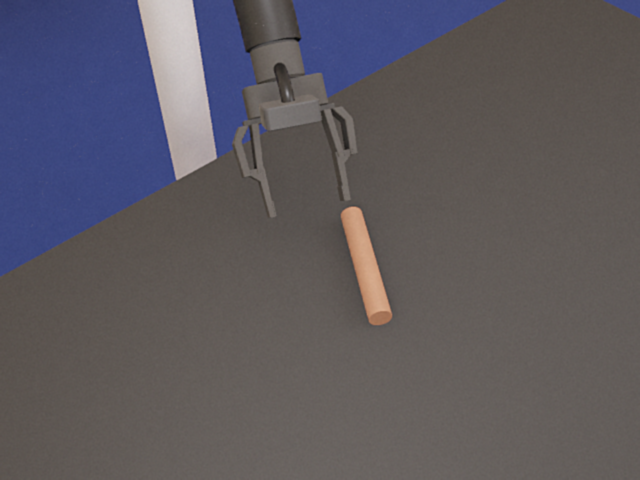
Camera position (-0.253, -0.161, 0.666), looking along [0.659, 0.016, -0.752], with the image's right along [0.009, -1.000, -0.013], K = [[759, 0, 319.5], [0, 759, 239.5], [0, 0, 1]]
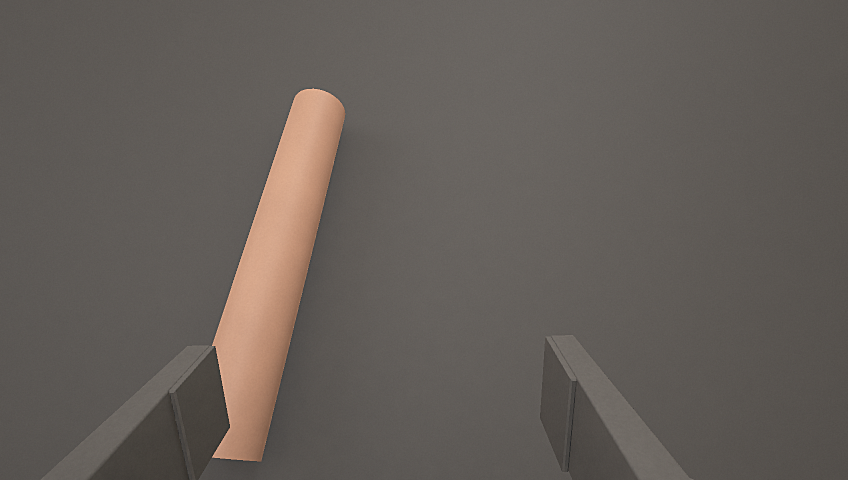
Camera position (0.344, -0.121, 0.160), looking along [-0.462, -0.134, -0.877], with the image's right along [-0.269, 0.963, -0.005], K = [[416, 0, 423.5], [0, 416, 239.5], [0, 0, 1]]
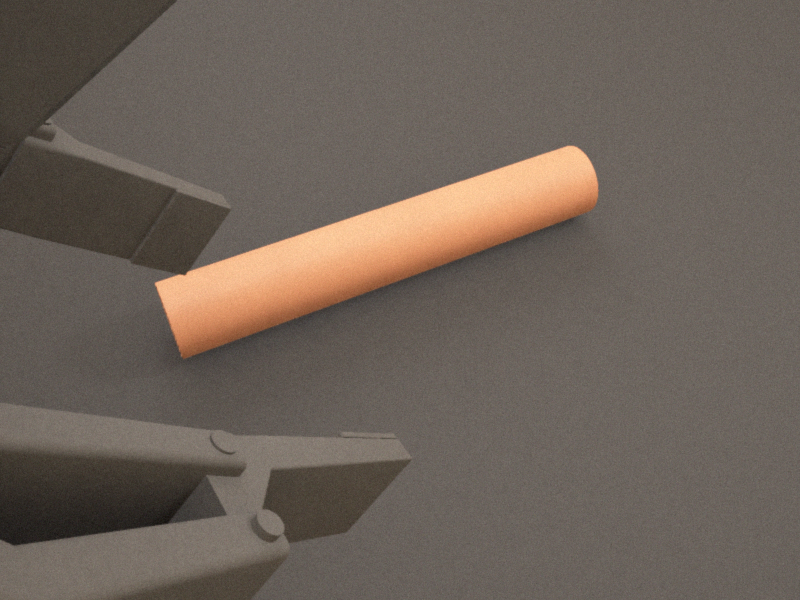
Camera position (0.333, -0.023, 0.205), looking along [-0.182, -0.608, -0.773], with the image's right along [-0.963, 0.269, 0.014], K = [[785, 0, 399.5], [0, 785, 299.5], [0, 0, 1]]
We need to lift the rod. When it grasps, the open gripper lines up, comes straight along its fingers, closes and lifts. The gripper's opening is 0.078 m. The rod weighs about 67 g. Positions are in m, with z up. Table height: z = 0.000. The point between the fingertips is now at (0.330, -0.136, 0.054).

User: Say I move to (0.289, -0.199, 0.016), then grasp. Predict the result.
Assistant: It's held firmly, and lifts cleanly.

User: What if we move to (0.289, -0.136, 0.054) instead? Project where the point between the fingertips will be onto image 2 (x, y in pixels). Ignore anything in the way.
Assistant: (426, 243)

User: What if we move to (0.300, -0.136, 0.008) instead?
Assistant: (419, 324)

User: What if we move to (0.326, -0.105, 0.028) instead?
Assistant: (496, 414)

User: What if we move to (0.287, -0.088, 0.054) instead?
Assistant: (595, 275)

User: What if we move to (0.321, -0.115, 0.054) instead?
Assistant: (476, 374)
